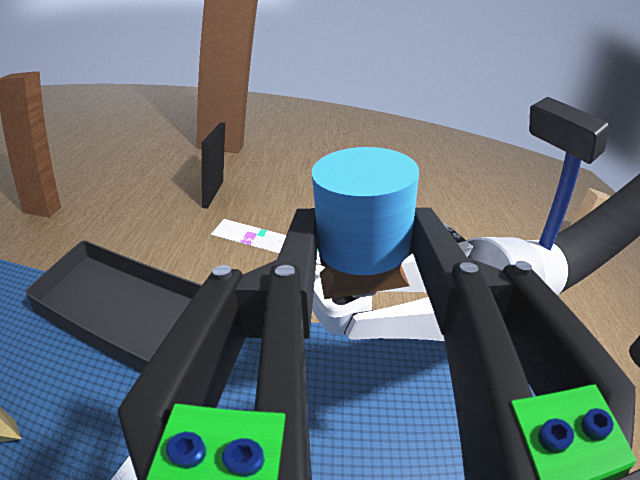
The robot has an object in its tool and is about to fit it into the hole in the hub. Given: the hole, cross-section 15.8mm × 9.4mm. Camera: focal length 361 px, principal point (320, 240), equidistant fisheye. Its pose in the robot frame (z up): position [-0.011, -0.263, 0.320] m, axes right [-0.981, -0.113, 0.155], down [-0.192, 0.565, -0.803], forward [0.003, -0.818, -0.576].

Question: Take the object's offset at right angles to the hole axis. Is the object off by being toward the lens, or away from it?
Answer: Toward the lens, 14 mm.

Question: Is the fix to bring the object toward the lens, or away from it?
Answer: Away from the lens, 14 mm.

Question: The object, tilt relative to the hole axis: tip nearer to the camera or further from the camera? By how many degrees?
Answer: further, 1 degree

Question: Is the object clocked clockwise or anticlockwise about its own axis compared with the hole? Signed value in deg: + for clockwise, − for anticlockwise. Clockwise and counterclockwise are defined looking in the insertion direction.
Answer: 19

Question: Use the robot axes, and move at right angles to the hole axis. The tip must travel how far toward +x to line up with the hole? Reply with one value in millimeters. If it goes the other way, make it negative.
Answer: 8

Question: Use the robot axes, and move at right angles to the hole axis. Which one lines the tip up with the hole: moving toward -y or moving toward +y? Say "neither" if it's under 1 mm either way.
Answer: -y

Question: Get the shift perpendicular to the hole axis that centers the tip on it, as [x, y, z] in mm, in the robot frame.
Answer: [7.9, -14.0, -0.2]

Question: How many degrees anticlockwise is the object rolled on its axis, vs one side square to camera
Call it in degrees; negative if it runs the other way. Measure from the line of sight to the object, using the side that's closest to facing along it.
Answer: 13

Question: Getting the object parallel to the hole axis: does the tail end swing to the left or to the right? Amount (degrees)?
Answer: 0 degrees

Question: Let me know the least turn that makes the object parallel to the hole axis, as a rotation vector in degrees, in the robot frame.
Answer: [1, 0, 0]

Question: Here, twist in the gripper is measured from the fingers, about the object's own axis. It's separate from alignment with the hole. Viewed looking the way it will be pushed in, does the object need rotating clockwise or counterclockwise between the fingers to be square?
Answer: clockwise

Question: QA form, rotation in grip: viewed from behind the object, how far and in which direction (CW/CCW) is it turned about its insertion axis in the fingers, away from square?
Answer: 9° CCW
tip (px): (363, 291)
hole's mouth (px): (347, 295)
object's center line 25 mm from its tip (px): (364, 246)
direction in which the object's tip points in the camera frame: [0.07, 0.75, 0.65]
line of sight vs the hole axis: 41 degrees
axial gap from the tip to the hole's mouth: 19 mm
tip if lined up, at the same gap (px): (346, 266)
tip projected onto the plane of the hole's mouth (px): (362, 319)
